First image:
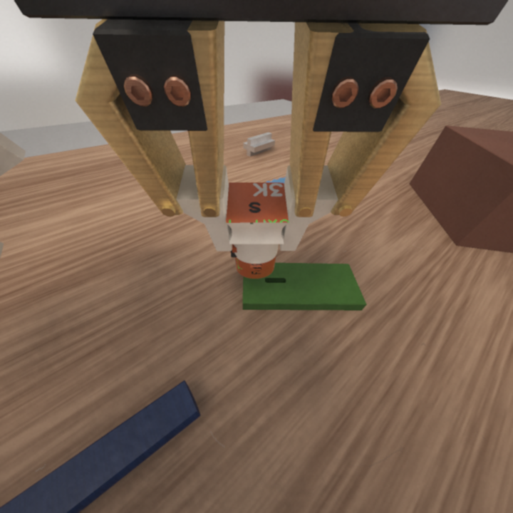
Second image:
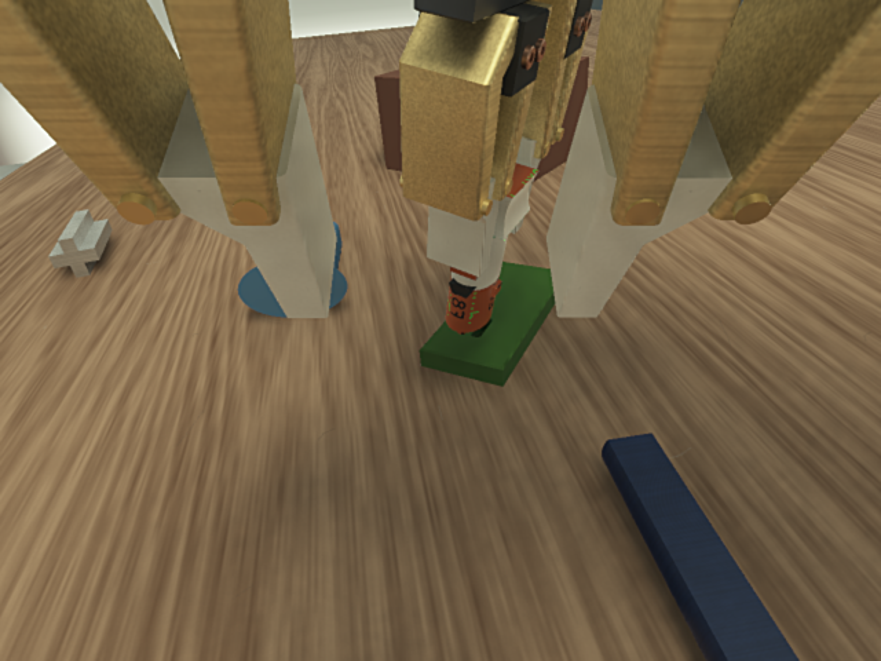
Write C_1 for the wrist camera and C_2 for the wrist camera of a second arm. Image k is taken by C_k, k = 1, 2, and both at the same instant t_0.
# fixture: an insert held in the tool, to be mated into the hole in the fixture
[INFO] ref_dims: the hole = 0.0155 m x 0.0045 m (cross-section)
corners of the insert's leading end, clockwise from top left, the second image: (470, 314), (477, 317), (463, 335), (456, 332)
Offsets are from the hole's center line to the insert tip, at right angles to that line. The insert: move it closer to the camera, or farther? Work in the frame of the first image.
Farther
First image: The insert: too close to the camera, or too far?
Too close
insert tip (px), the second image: (467, 325)
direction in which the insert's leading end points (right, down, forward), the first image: [-0.01, 0.51, 0.86]
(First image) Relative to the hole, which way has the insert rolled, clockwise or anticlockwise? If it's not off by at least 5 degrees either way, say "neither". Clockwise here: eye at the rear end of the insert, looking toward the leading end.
neither
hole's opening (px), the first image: (275, 280)
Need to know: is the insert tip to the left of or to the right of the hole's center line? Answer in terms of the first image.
left
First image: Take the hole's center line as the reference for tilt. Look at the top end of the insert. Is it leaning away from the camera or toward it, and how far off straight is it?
Toward the camera, 12.6 degrees
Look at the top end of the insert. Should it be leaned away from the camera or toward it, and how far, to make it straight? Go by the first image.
Away from the camera, 12.6 degrees
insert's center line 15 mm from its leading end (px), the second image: (472, 295)
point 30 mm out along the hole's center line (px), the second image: (479, 265)
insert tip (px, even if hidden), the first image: (255, 271)
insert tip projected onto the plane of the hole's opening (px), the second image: (468, 347)
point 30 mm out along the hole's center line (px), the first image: (281, 251)
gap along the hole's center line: 11 mm
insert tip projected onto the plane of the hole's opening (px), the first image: (254, 280)
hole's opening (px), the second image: (482, 327)
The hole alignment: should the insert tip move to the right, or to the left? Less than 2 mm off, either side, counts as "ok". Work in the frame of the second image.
right
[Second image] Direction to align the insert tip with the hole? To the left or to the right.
right
